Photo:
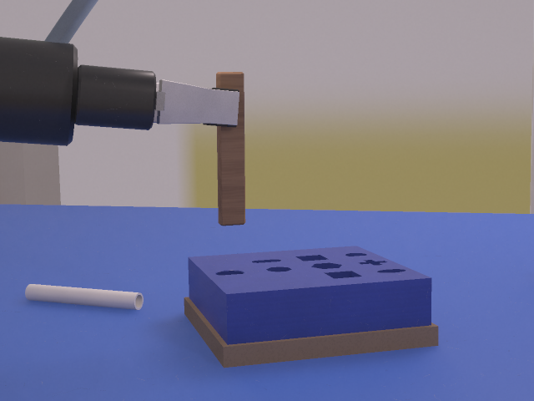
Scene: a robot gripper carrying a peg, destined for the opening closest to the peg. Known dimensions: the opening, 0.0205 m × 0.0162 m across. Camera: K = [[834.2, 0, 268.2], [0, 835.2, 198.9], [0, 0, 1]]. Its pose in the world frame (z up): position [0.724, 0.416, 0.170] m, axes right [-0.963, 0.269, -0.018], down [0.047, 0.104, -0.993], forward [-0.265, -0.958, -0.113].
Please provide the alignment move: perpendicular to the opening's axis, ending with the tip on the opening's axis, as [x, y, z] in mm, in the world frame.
[3.1, 2.6, 0.0]
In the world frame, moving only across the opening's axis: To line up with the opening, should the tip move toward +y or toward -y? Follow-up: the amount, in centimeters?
Unclear from this view: somewhere between 0.30 cm -y and 0.80 cm +y. I'd look again from closer, or from another side.
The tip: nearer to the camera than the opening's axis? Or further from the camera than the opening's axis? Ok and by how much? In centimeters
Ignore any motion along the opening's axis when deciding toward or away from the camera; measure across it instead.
Unclear from this view: somewhere between 0.80 cm nearer and 0.70 cm further. I'd look again from closer, or from another side.
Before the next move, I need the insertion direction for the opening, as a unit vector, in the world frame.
[0.00, 0.00, -1.00]
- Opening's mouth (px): (229, 272)
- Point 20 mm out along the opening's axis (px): (229, 245)
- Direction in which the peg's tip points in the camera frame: [0.01, 0.99, 0.17]
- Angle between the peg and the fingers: 84°
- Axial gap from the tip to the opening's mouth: 3.55 cm
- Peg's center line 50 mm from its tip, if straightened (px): (230, 155)
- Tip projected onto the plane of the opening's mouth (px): (233, 271)
